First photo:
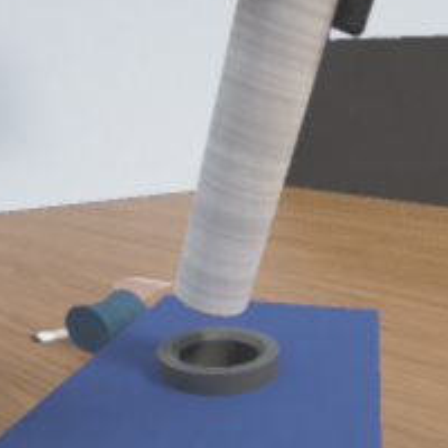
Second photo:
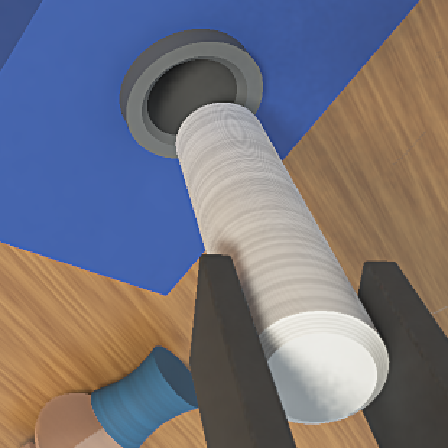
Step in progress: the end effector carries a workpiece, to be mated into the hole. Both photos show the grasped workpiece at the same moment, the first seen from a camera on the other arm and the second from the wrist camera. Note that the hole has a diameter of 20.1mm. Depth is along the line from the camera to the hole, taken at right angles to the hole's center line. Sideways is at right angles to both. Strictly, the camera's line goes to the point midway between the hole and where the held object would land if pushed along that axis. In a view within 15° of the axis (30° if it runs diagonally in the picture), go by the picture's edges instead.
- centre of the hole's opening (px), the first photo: (219, 347)
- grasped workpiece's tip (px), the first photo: (209, 302)
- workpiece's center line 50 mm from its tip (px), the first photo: (264, 88)
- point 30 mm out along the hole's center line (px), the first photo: (215, 228)
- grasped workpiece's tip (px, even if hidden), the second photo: (218, 138)
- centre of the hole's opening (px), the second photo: (194, 102)
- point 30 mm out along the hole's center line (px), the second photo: (244, 185)
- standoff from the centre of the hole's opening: 11.5 mm
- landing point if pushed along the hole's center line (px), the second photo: (200, 109)
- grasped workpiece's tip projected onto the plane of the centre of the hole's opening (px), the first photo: (211, 345)
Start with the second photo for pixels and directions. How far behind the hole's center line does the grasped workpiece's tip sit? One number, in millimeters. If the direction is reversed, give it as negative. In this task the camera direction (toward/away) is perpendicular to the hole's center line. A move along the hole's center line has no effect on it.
2.5
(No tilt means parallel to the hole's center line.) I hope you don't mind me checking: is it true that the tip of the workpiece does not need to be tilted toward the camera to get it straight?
No
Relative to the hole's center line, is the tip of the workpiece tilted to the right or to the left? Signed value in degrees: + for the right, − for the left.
3.3
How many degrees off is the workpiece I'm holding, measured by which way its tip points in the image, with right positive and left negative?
3.3°
